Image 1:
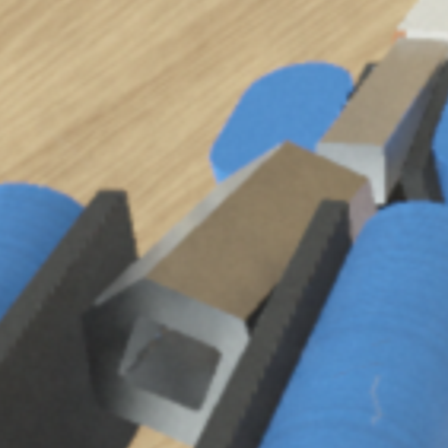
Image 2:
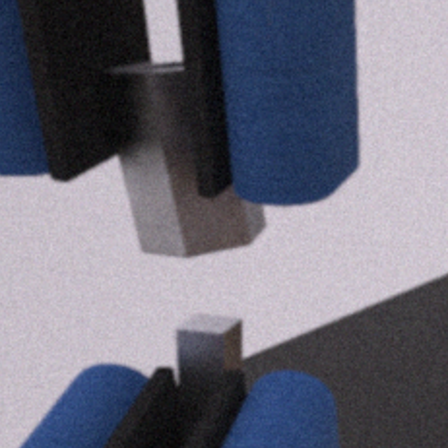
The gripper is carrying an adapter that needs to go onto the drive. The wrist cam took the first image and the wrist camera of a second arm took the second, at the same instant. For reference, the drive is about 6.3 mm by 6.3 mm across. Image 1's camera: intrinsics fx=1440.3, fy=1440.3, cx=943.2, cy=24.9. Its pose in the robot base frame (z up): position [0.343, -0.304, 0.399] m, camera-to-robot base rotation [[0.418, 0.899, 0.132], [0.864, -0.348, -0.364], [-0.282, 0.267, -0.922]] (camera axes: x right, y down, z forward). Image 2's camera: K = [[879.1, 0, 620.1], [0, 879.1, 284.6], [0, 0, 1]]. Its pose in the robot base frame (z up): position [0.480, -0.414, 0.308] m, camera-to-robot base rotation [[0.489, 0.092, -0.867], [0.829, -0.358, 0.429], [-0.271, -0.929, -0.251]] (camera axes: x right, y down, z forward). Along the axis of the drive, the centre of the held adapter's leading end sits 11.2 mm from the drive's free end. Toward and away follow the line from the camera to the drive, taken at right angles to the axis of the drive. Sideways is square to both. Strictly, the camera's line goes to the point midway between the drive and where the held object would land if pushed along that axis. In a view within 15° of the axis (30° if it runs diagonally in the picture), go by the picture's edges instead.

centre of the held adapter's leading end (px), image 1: (307, 215)
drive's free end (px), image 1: (350, 173)
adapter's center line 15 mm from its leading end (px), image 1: (221, 308)
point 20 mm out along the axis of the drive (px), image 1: (282, 274)
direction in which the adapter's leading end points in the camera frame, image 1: [0.06, -0.38, 0.92]
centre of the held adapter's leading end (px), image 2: (206, 240)
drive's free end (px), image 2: (209, 323)
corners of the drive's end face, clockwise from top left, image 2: (173, 328), (197, 313), (243, 318), (222, 333)
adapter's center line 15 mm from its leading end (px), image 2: (182, 127)
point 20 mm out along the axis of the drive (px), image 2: (205, 176)
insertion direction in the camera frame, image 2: [-0.11, 0.95, 0.29]
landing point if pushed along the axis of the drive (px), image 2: (209, 320)
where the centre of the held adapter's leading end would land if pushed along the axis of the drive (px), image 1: (344, 162)
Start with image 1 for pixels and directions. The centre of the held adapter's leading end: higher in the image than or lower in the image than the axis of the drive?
higher
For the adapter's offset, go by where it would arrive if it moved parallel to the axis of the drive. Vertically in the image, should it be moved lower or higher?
Lower
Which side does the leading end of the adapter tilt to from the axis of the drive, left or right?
right
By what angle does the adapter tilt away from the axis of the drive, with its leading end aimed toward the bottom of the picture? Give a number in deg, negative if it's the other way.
-3
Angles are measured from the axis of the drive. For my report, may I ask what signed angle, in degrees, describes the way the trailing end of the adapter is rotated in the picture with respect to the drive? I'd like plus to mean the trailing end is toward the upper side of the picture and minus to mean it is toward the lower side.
-3°
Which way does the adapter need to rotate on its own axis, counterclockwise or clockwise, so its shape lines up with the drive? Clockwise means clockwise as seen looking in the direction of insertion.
counterclockwise
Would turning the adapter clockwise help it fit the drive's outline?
No.
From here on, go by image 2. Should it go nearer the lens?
Yes
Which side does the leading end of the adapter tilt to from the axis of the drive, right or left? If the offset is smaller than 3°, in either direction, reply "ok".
right
